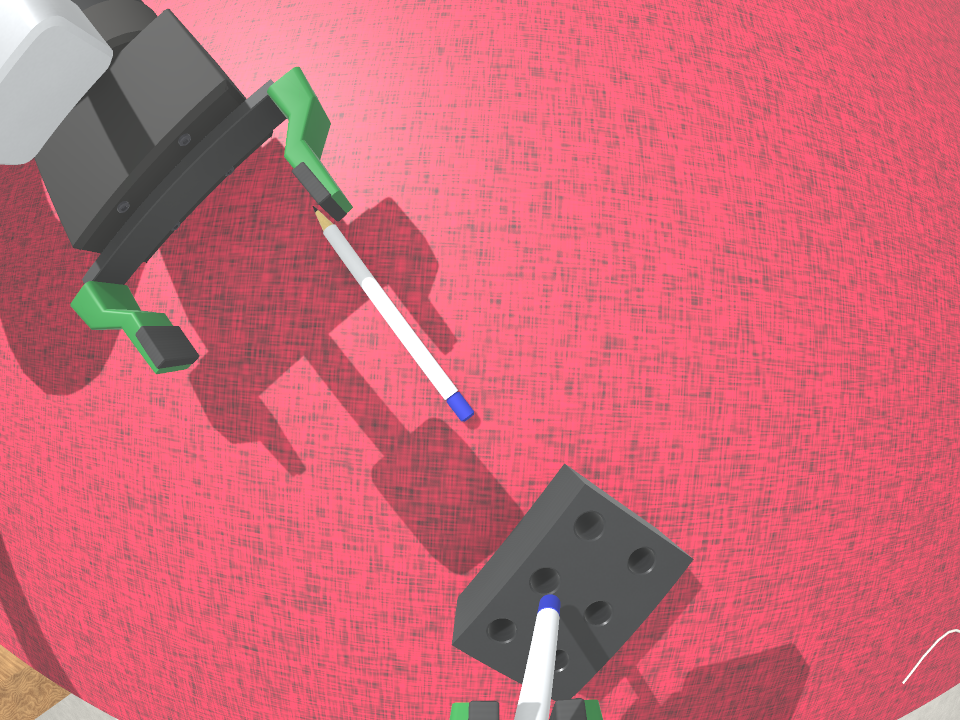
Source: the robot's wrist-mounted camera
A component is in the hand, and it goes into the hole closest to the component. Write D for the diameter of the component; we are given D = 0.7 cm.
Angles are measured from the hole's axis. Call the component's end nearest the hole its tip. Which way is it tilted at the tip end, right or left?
right

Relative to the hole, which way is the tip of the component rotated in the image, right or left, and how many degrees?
Right, 10 degrees

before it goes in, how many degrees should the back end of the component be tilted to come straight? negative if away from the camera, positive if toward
-6°

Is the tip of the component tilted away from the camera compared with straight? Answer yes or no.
yes

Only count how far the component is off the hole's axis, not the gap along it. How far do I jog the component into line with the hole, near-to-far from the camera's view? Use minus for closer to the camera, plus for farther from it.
-1.4 mm

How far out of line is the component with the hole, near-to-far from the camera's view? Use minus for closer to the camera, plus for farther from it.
+1.4 mm
